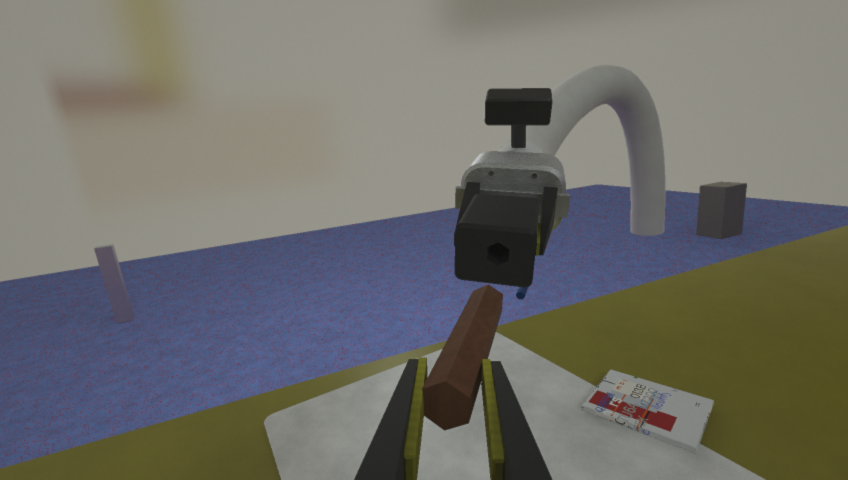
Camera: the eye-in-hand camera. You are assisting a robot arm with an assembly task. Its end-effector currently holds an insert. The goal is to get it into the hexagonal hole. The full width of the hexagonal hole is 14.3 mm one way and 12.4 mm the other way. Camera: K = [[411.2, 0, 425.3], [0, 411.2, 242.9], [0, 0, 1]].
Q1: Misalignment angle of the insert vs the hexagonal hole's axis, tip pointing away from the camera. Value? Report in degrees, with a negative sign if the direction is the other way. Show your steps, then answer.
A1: If it were straight, the insert would be seen about 31° from end-on
It's seen about 23° from end-on
Its back end leans 31 - 23 = 8° nearer to the camera, so its tip points further from the camera
Answer: +8

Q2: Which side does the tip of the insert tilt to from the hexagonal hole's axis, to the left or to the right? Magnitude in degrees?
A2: 3° right

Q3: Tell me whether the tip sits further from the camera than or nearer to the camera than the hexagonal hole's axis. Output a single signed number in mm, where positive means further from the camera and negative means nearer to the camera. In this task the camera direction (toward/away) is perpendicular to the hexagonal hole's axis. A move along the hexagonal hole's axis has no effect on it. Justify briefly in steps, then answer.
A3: Tip at [487, 300], hexagonal hole at [497, 254]
Gap along the axis ≈ 67.7 mm
Pushed straight in, it lands at [503, 238]
Its miss has a component of 16.2 px nearer to the camera
Scale that way ≈ 1.65 px/mm
Offset = 16.2 / 1.65 = 9.8 mm
Answer: -9.8

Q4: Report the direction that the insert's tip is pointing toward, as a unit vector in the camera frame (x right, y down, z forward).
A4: [0.29, -0.23, 0.93]

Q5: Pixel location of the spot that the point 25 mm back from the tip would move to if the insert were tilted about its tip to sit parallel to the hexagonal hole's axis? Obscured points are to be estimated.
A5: [478, 336]
